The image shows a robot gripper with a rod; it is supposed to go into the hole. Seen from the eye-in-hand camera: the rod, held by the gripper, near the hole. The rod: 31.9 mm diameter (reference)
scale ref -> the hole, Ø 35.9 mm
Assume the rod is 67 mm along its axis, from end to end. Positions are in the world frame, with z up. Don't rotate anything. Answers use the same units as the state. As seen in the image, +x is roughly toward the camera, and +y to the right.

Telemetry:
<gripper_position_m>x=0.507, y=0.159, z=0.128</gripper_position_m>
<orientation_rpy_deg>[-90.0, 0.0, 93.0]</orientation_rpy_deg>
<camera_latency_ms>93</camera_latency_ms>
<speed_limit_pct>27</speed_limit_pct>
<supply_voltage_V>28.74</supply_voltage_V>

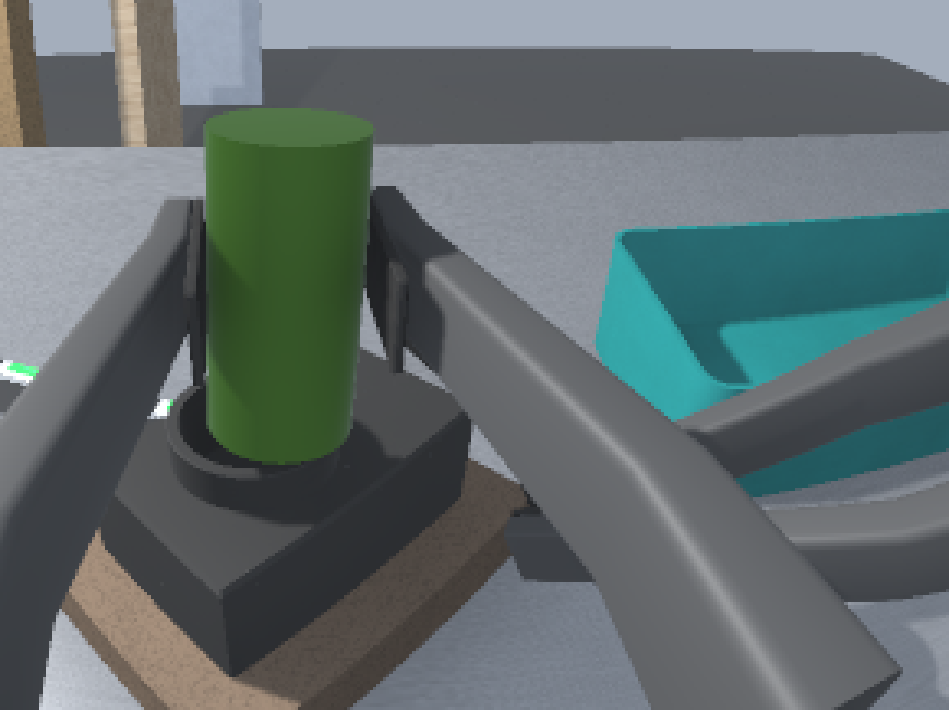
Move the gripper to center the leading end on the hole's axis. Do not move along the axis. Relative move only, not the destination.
x=-0.011, y=-0.007, z=0.000
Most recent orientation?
[-90.0, 0.0, 93.0]
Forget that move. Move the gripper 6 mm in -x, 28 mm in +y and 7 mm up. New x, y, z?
x=0.501, y=0.187, z=0.135
